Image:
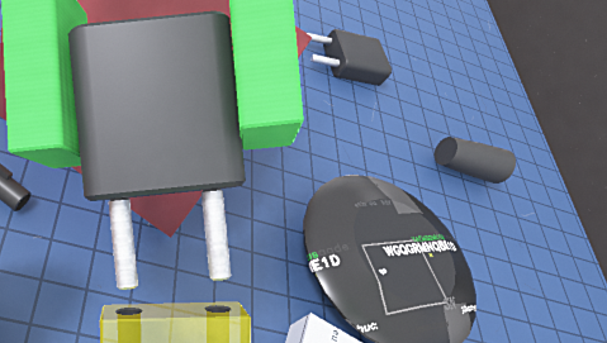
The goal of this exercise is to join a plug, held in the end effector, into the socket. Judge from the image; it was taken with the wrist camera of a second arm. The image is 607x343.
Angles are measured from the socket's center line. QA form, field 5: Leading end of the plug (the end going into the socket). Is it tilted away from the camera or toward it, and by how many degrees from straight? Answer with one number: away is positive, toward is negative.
-4.4°
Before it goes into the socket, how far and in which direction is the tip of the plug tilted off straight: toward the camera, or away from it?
4.4° toward the camera
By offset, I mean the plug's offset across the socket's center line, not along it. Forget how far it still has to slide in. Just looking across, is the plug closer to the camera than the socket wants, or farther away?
closer
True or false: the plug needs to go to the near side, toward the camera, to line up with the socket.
False
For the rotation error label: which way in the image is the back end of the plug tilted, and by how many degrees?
Left, 5.2°
